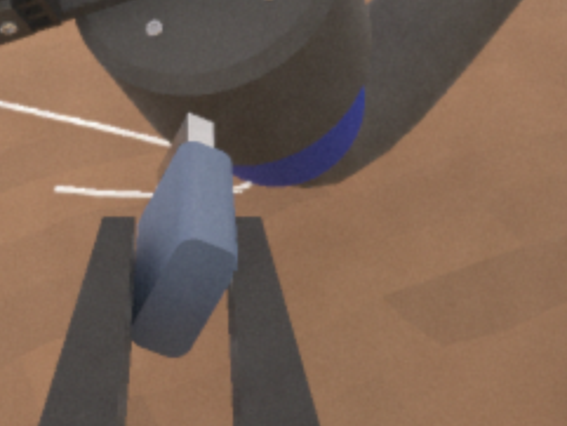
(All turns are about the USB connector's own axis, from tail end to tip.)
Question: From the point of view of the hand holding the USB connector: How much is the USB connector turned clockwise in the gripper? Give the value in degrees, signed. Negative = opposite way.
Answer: 25
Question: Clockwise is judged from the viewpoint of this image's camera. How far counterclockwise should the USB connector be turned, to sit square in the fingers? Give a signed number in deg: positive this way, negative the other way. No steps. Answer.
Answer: 25
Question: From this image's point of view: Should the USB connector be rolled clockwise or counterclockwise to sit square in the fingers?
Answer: Counterclockwise
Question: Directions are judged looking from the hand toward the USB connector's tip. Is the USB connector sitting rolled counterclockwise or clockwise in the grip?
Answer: Clockwise
